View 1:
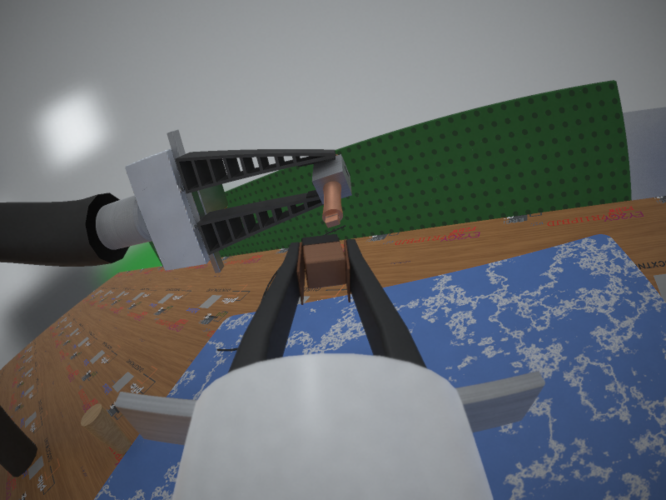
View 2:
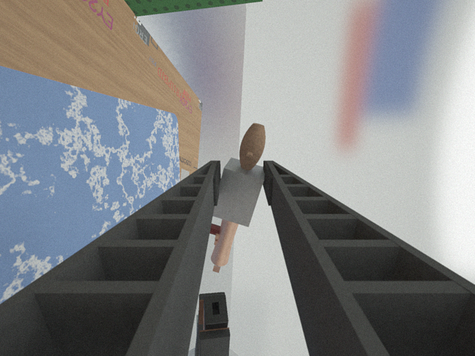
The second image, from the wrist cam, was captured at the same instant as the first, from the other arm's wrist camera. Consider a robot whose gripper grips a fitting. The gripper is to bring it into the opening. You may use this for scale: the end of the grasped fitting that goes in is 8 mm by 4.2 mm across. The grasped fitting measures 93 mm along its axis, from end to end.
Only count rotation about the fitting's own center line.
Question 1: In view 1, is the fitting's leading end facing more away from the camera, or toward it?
Toward
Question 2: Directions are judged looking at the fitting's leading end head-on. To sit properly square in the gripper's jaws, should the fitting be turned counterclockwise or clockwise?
Clockwise
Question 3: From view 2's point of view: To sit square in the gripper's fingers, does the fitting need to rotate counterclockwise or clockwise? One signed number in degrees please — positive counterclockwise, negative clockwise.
+8
